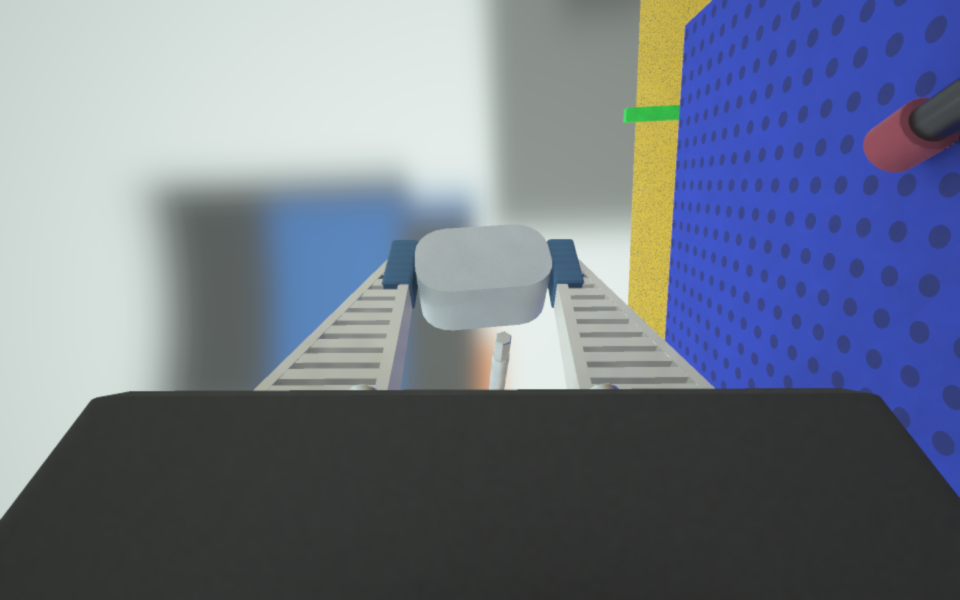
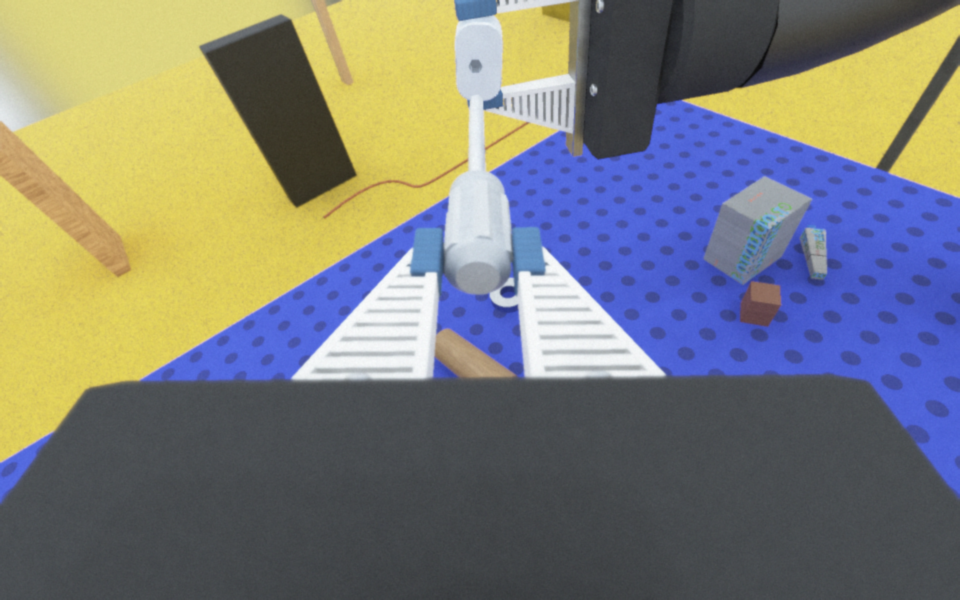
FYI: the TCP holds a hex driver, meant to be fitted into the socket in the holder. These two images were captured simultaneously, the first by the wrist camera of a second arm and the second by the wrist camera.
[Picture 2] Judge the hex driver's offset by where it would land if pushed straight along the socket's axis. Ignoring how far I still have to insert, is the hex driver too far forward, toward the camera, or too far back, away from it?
It's too far back.

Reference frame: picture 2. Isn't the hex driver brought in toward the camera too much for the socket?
No

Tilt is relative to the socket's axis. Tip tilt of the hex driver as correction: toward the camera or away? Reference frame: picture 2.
As correction, the tip should be tilted 2° toward the camera.

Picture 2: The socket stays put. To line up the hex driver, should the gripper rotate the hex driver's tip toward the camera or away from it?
Rotate the tip 2° toward the camera.

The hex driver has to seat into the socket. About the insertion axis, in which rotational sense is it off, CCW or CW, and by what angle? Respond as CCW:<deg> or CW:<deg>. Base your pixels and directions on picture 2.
CCW:12

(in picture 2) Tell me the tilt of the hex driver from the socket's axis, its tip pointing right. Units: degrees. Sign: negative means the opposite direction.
-1

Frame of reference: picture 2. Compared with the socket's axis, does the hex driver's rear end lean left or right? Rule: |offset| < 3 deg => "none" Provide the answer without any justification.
none
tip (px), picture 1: (503, 337)
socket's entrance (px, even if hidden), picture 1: (484, 292)
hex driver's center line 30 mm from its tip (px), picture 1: (497, 384)
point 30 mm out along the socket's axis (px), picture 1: (483, 351)
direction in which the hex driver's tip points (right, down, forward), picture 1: [0.03, -0.63, -0.77]
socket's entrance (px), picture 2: (475, 66)
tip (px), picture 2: (476, 100)
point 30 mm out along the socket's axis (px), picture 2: (474, 92)
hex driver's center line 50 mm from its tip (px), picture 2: (476, 155)
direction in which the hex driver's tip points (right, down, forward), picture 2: [-0.01, -0.70, 0.72]
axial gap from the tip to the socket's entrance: 22.3 mm
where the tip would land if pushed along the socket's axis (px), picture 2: (476, 80)
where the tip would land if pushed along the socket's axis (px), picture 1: (507, 292)

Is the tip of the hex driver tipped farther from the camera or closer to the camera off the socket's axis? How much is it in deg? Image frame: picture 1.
farther, 1 deg
